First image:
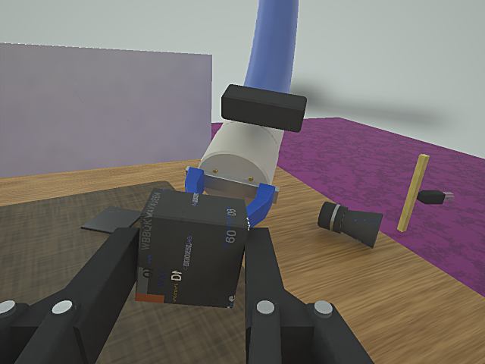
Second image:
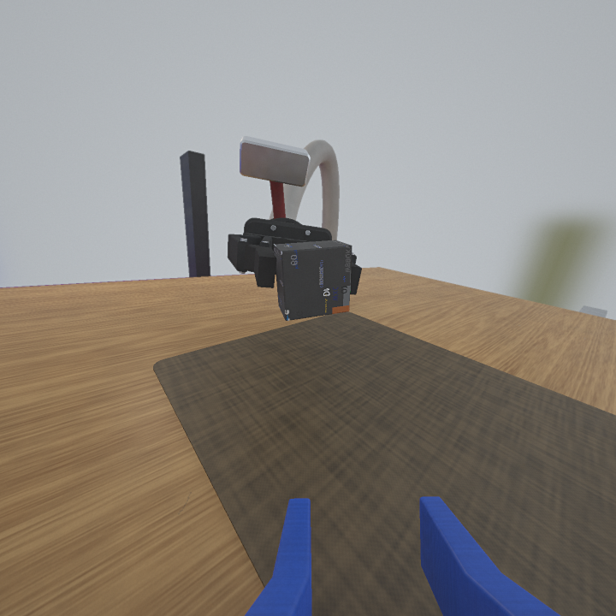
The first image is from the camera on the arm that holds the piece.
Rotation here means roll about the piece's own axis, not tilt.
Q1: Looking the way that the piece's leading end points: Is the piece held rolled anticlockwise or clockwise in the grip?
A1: Clockwise

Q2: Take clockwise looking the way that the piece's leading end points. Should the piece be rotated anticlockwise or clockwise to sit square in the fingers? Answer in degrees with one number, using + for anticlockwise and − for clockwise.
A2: 10

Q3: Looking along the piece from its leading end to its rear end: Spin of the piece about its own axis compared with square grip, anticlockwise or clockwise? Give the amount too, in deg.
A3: Anticlockwise, 10°

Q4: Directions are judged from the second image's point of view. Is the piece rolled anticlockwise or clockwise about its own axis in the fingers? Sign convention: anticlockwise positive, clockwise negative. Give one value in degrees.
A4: 10
